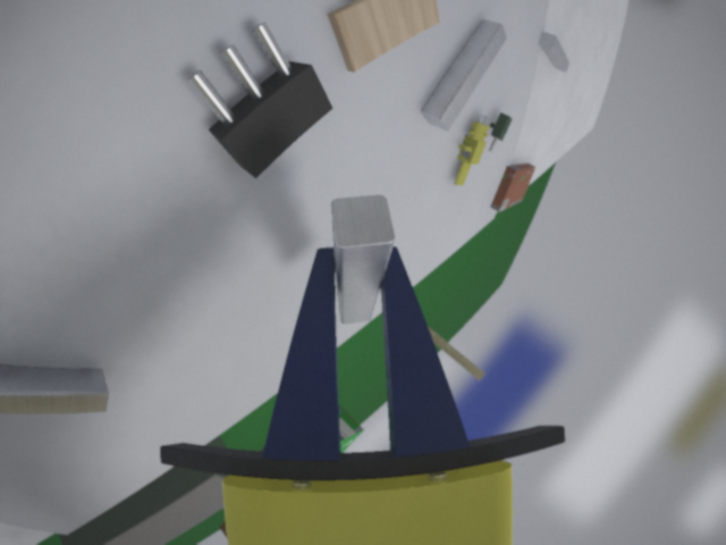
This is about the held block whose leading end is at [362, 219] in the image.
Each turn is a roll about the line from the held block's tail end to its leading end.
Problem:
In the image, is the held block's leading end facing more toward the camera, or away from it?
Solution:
toward
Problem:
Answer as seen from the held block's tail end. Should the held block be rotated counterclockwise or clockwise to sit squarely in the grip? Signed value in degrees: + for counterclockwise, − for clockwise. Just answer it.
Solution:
5.6
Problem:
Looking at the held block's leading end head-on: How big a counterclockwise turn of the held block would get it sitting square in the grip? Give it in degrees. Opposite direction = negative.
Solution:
-5.6
